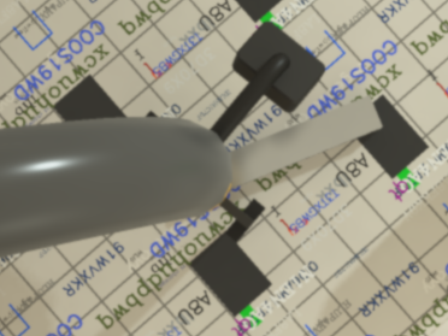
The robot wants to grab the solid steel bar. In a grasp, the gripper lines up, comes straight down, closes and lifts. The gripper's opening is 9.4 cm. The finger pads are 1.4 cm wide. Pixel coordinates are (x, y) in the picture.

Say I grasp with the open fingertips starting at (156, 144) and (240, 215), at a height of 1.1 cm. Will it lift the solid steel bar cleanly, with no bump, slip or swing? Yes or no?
No
